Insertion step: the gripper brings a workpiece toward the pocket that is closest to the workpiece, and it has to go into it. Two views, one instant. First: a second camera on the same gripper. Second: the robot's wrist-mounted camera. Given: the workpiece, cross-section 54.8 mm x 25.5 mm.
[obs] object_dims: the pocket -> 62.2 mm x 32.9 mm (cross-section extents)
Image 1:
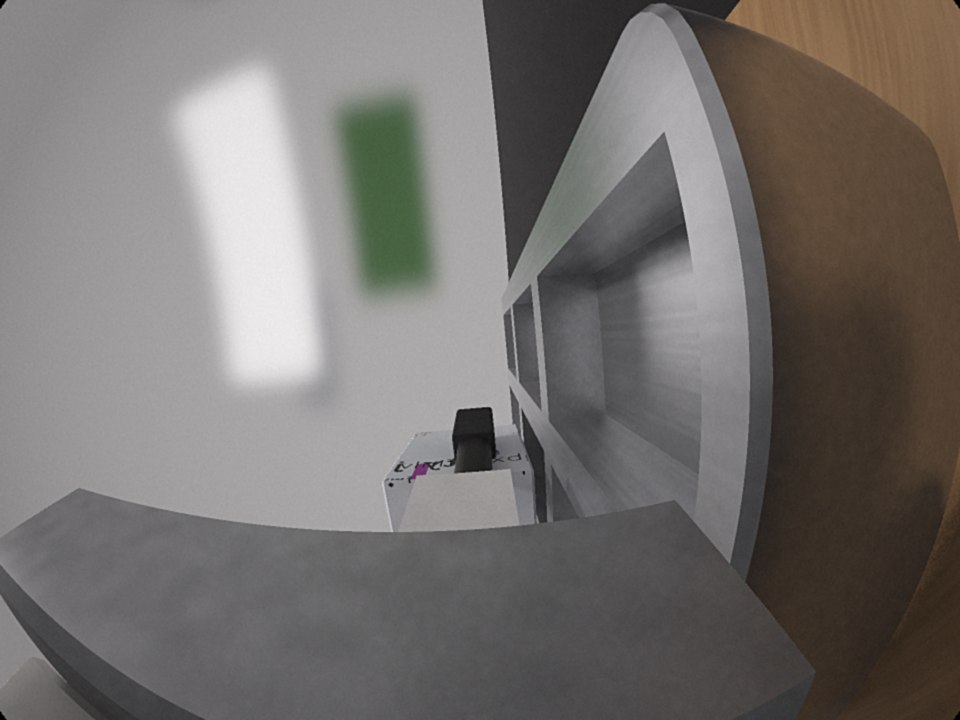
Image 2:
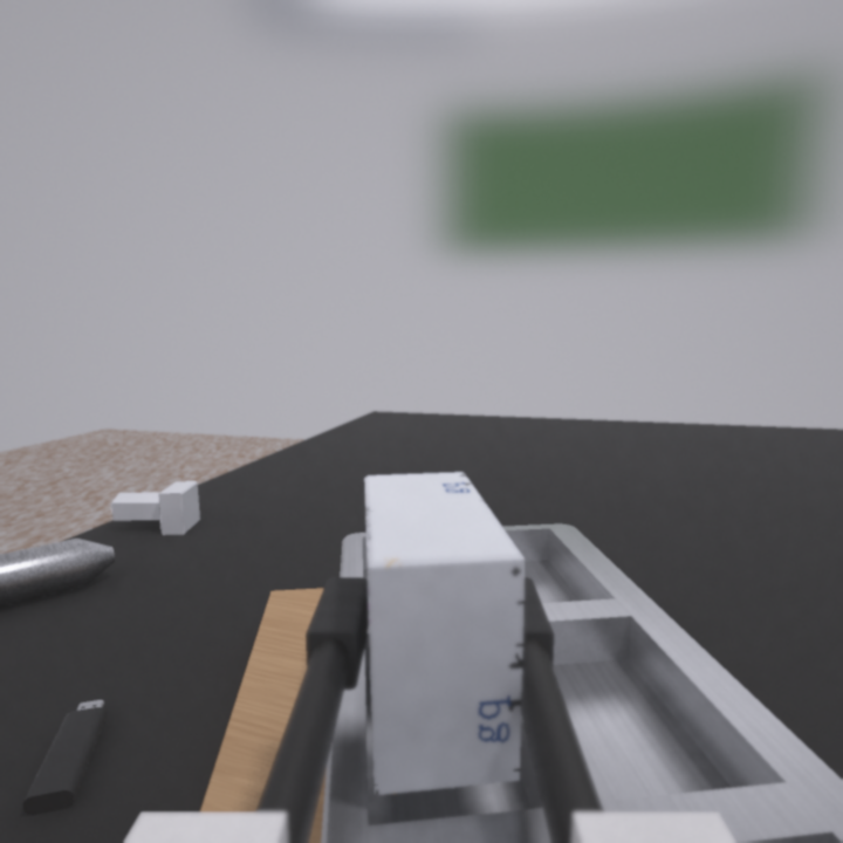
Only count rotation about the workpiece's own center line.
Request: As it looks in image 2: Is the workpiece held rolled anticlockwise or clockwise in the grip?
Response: anticlockwise

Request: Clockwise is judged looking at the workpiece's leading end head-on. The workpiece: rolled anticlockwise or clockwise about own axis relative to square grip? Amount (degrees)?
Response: clockwise, 7°
